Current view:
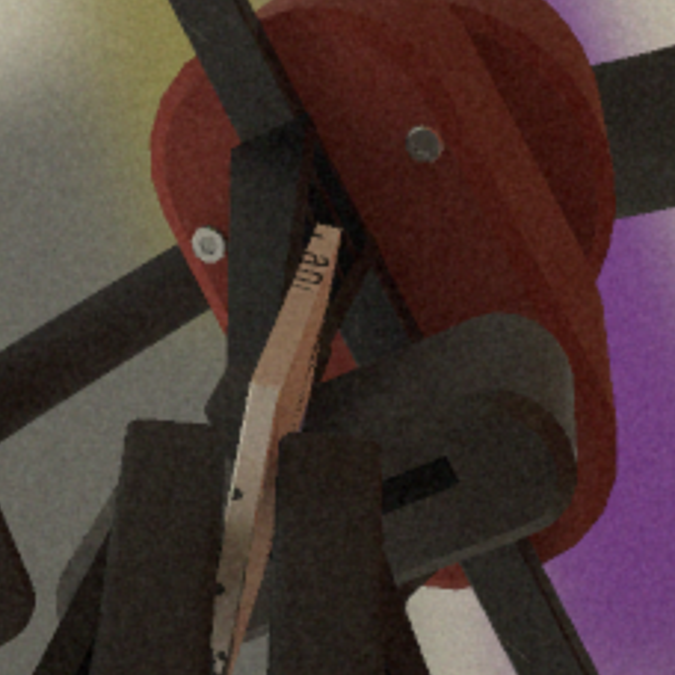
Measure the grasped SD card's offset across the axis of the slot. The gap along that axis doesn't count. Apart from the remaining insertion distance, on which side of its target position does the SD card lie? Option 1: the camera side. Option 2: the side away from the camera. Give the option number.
1
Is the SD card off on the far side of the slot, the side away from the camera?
No
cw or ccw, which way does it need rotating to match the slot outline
cw
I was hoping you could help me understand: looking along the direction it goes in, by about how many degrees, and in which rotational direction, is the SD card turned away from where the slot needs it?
51.3° counterclockwise
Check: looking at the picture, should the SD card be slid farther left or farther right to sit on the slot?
Farther right
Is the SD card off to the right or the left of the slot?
It's off to the left.
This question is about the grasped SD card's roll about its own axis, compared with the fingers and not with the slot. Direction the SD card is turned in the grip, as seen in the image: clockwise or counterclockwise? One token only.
clockwise
